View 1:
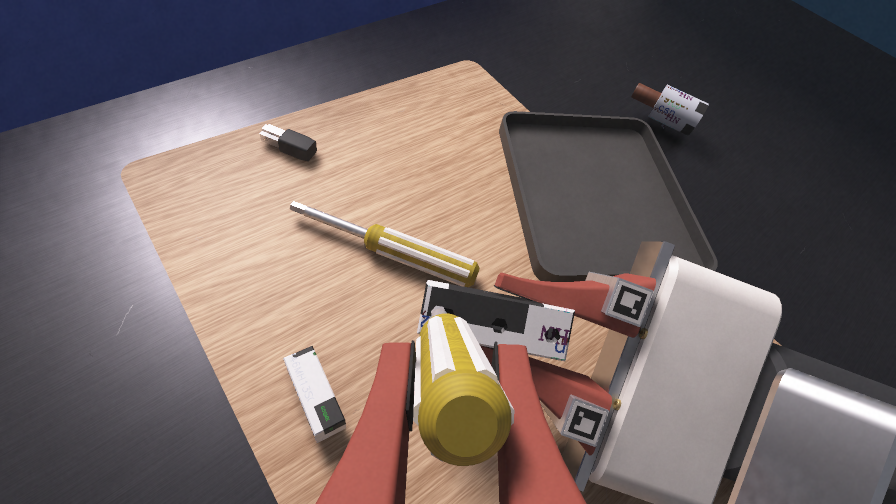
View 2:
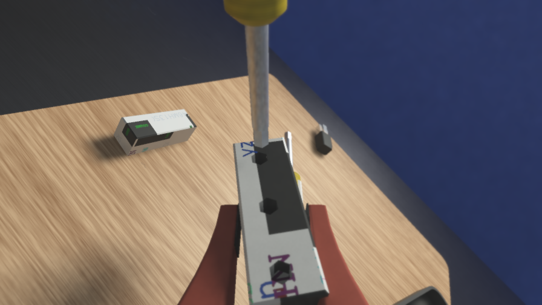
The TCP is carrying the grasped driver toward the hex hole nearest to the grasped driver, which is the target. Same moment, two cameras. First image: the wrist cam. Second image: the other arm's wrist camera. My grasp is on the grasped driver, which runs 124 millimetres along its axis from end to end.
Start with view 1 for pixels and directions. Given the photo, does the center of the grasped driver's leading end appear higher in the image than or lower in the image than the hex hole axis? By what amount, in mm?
Higher, 2 mm
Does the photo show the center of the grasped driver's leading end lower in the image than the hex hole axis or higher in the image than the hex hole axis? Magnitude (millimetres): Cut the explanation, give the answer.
Higher, 2 mm
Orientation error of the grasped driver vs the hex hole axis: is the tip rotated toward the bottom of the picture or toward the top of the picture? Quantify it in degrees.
Up, 1°
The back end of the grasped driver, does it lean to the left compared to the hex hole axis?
No
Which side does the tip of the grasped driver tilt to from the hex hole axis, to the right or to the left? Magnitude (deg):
Left, 4°
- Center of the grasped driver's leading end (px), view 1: (438, 312)
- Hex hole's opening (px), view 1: (447, 315)
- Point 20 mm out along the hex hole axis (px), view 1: (446, 323)
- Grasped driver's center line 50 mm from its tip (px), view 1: (444, 336)
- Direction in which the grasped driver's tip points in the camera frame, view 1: [-0.07, -0.02, 1.00]
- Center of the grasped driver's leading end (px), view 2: (261, 142)
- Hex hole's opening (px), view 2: (259, 158)
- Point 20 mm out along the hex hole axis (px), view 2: (257, 120)
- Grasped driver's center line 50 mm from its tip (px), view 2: (256, 23)
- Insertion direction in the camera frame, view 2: [0.01, 0.70, 0.71]
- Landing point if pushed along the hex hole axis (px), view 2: (261, 151)
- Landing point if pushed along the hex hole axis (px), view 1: (438, 310)
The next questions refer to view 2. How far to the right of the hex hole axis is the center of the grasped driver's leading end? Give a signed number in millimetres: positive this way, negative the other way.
1
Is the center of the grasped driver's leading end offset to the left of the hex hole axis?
No
